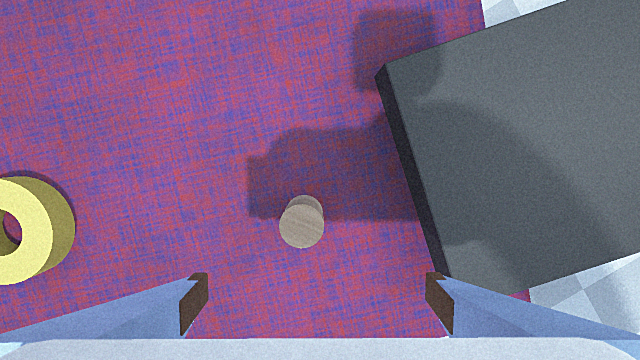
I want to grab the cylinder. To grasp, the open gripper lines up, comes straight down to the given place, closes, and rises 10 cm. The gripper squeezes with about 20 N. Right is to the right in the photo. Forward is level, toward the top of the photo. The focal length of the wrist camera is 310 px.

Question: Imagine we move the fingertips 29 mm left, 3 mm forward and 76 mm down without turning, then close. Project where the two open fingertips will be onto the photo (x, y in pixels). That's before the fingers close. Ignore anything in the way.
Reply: [205, 234] and [346, 234]

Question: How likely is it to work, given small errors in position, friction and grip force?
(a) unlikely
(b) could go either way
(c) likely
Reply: b

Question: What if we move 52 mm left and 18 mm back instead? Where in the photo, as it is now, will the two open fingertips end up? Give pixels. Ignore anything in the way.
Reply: [95, 324] and [311, 323]

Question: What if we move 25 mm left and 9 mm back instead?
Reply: [154, 306] and [370, 305]

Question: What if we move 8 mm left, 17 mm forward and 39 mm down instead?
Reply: [216, 227] and [387, 227]

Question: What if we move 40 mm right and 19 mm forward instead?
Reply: [296, 246] and [514, 246]
